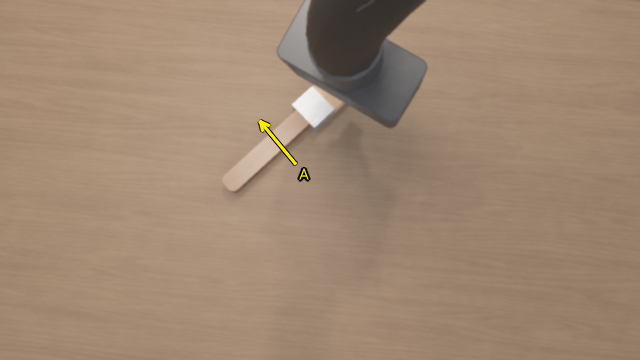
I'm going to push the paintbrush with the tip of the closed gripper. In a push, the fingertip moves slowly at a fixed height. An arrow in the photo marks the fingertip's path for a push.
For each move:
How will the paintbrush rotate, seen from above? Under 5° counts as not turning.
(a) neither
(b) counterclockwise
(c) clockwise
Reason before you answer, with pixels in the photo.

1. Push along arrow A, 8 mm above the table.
Center of mass: (300, 120)
Path: (295, 163) to (260, 121)
Looking along the push, its line passes 30 mm left of the center of mass.
Pushing on the left turns it clockwise.
Answer: c
